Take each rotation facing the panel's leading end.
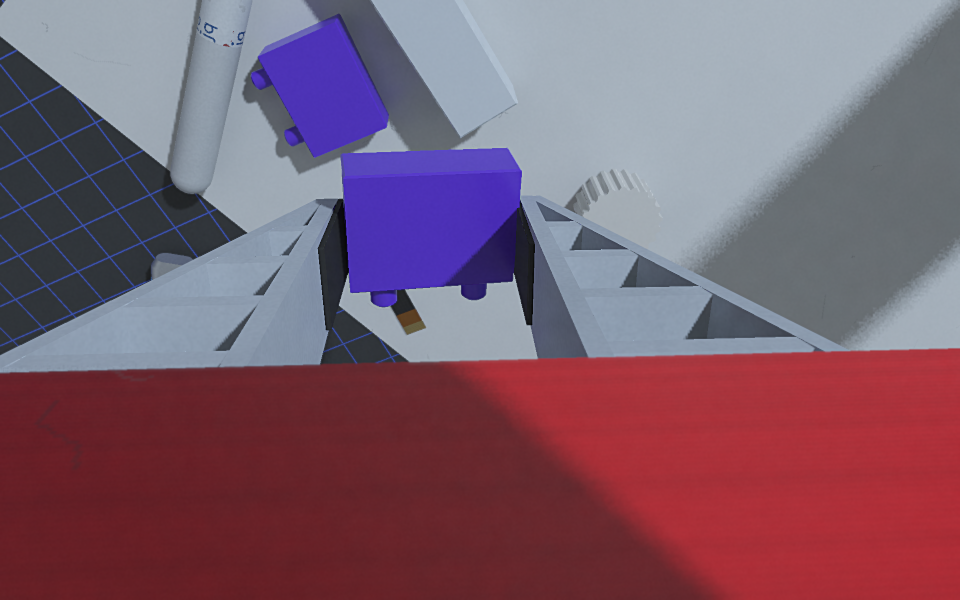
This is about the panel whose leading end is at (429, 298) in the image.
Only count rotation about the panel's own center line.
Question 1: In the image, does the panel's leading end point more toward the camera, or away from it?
Away

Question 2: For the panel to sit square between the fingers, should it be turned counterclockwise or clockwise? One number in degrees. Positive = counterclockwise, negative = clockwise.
9
